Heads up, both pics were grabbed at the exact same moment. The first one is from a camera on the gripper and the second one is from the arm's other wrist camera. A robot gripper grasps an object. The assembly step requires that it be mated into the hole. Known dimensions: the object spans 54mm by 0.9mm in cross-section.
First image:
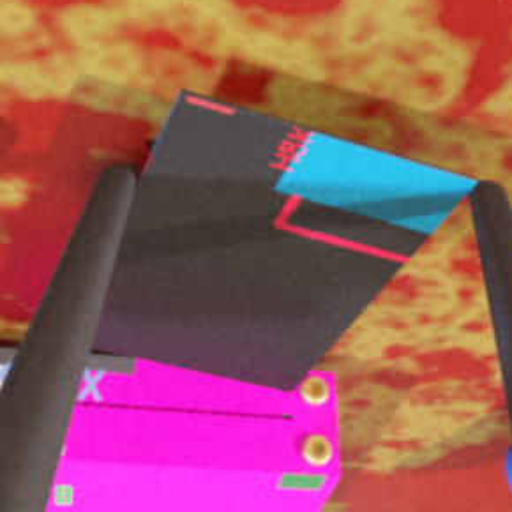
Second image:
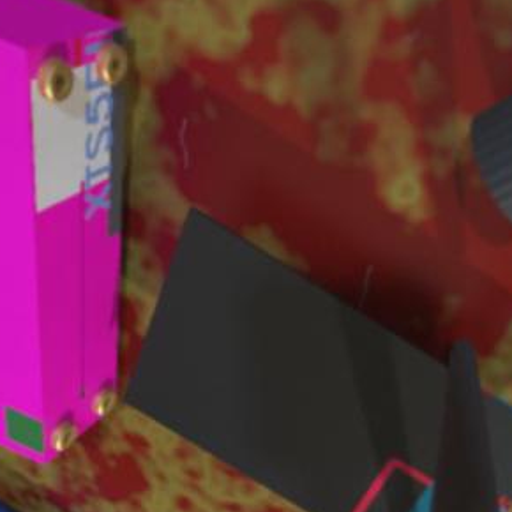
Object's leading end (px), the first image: (180, 367)
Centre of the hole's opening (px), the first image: (179, 409)
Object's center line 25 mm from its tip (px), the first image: (216, 313)
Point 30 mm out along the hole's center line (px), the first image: (194, 350)
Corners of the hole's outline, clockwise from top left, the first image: (67, 399), (288, 414), (288, 419), (66, 404)
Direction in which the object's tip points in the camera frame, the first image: [-0.37, 0.65, 0.67]
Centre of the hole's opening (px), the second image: (83, 300)
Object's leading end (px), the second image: (153, 312)
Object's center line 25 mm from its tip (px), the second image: (255, 374)
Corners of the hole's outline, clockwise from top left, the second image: (80, 186), (85, 184), (85, 392), (81, 395)
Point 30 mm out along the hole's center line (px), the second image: (210, 356)
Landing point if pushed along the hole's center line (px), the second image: (94, 286)
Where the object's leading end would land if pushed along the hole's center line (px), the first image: (174, 393)
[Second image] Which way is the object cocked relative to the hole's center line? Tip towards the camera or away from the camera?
Towards
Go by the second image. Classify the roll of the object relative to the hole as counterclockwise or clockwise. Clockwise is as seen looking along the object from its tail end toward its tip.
Clockwise
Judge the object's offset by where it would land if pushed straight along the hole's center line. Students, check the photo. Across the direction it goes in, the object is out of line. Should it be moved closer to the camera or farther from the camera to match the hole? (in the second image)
Closer
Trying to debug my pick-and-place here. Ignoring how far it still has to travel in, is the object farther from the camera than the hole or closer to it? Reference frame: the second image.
Farther
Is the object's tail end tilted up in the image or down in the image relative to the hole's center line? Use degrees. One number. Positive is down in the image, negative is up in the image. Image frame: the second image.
8
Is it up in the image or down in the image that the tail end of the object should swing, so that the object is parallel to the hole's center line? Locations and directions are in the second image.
Up
